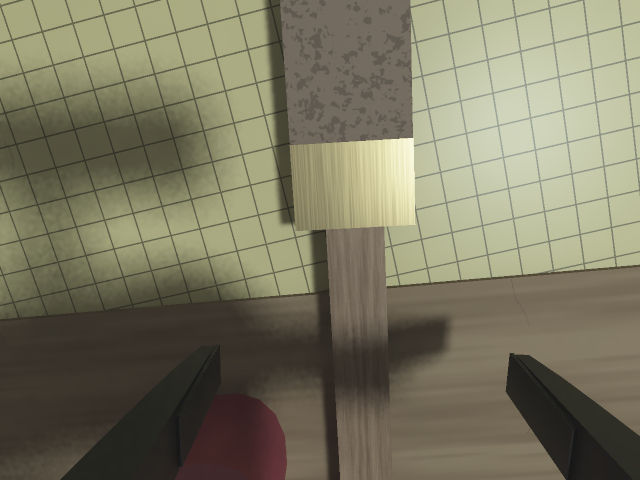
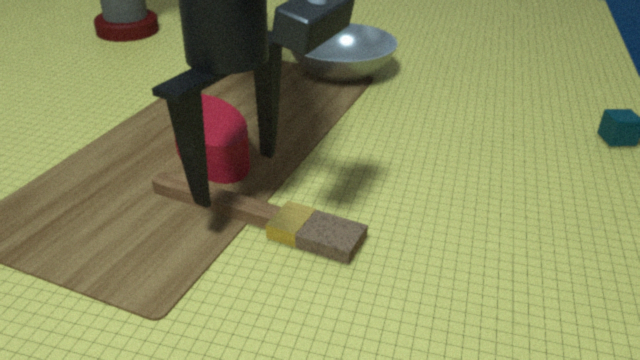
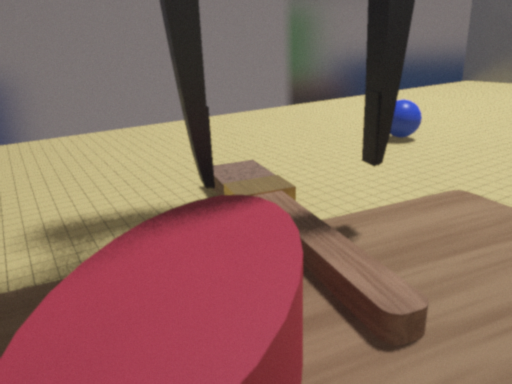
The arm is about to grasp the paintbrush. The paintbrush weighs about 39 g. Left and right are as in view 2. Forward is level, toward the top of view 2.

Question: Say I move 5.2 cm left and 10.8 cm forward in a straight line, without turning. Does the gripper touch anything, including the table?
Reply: Yes
